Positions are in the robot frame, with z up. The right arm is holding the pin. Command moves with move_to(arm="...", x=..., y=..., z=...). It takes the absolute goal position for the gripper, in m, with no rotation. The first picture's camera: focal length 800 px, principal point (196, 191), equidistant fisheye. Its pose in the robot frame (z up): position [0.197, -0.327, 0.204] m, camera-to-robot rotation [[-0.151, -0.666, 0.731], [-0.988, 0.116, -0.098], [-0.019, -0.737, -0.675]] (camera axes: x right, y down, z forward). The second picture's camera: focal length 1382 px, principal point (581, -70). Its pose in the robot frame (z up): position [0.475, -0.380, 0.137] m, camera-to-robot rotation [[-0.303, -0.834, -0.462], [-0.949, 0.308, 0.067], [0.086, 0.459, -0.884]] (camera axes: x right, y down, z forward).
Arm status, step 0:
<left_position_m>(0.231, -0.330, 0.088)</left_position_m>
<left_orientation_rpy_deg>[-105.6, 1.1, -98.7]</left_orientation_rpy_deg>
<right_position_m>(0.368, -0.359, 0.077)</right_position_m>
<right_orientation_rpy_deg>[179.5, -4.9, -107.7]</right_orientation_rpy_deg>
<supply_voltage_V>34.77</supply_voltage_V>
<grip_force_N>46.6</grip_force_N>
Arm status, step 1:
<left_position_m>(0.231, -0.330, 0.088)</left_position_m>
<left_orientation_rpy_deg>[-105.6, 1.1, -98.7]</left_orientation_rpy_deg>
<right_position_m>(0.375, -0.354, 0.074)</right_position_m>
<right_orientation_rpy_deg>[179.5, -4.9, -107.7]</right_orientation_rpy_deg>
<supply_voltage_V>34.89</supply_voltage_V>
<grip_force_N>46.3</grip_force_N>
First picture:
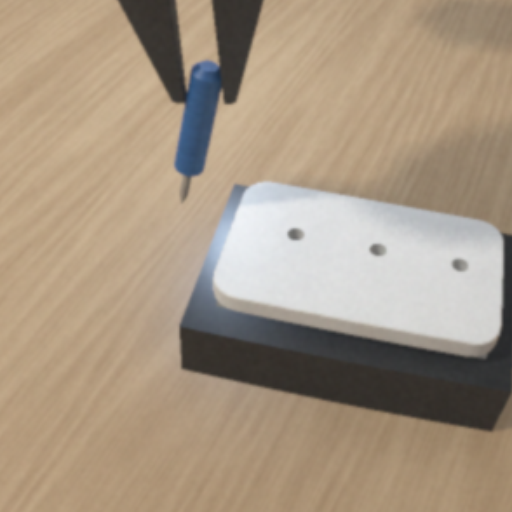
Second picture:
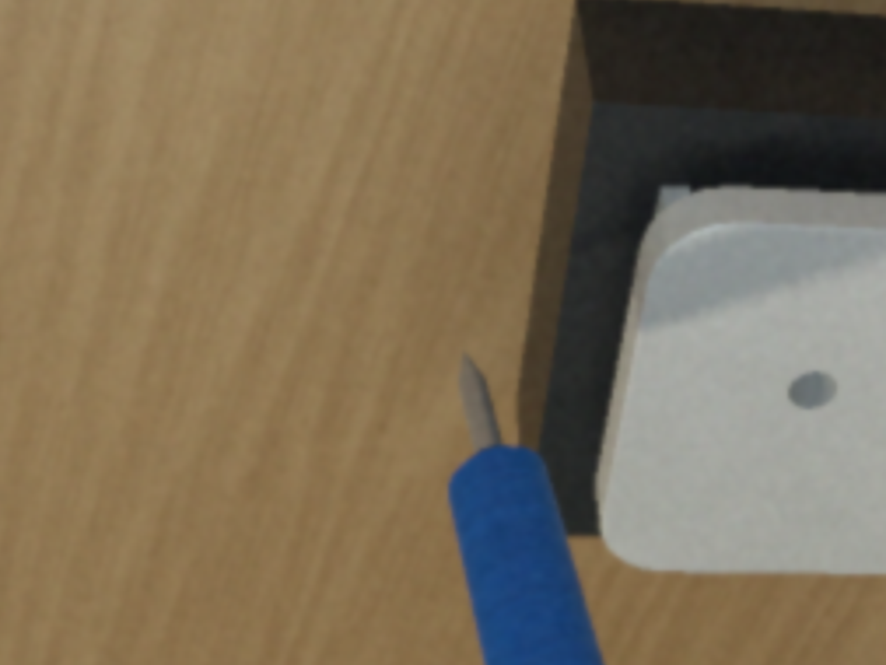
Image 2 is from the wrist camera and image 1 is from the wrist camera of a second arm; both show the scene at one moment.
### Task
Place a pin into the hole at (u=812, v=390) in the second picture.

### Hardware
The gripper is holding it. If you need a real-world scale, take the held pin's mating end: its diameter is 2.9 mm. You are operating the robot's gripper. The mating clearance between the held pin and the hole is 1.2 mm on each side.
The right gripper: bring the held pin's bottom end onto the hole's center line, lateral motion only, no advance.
move_to(arm="right", x=0.356, y=-0.386, z=0.074)
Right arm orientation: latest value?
[179.5, -4.9, -107.7]
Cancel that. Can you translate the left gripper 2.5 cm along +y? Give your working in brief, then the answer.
Now at (0.231, -0.330, 0.088)
Move by (0.000, 0.025, 0.000)
x: 0.231 + 0.000 = 0.231
y: -0.330 + 0.025 = -0.305
z: 0.088 + 0.000 = 0.088
So: move_to(arm="left", x=0.231, y=-0.305, z=0.088)
